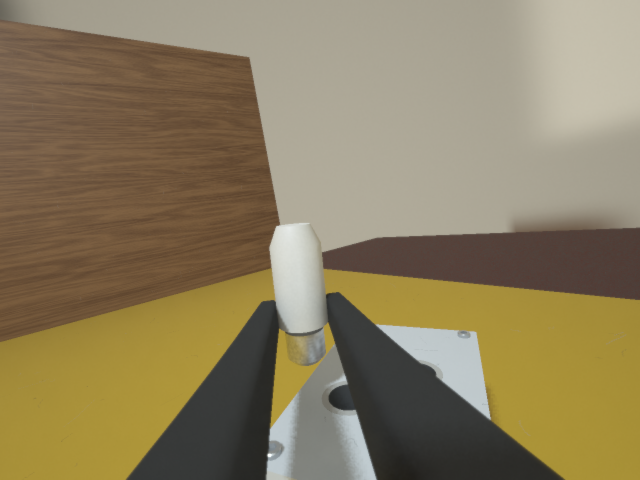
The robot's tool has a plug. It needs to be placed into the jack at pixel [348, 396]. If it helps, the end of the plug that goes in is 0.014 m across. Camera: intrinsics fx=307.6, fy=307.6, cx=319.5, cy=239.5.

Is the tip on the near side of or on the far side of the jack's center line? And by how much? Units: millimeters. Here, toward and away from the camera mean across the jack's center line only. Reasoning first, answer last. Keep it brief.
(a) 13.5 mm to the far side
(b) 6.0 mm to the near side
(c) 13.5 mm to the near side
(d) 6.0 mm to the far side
Tip at (307, 358), jack at (348, 396)
Gap along the axis ≈ 12.4 mm
Pushed straight in, it lands at (310, 390)
Its miss has a component of 10.4 px to the far side
Scale that way ≈ 1.72 px/mm
Offset = 10.4 / 1.72 = 6.0 mm
Answer: d
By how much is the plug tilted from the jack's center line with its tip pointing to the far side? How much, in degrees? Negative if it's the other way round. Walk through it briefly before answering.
If it were straight, the plug would be seen about 62° from end-on
It's seen about 62° from end-on
Its tail end leans 62 - 62 = 0°
Answer: 0
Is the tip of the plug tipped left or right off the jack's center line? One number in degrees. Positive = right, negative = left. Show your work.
Tip at (307, 358)
30 mm back along its center line: (298, 279)
If it were straight, that would be at (298, 279)
The difference has a component of 0.1 px right
At about 2.84 px/mm, that's 0.1 / 2.84 = 0.0 mm
Its tail end leans asin(0.0 / 30) = 0° that way
Answer: 0
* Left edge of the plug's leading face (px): (294, 360)
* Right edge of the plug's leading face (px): (320, 357)
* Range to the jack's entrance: 12.2 cm
